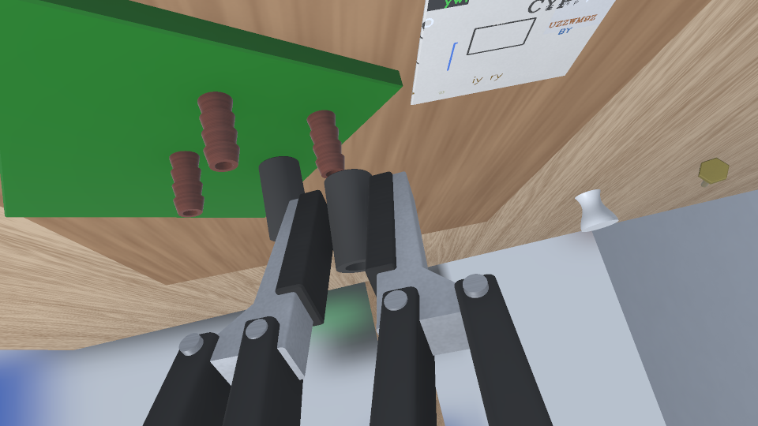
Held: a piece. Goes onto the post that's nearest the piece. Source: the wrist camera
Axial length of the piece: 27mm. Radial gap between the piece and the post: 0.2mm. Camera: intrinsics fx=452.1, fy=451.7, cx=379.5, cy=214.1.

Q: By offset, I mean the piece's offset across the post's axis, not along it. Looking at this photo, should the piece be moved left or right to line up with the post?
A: It should be moved left.
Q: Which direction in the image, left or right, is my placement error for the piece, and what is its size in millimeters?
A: Right, 4 mm
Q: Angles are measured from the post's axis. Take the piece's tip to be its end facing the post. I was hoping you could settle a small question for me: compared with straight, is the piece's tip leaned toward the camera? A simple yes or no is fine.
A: No
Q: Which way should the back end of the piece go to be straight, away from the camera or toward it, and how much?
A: Away from the camera, 2 degrees.
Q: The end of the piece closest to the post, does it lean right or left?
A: It leans right.
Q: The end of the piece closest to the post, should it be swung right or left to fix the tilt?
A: It should be swung left.
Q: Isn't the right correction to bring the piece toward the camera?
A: Yes
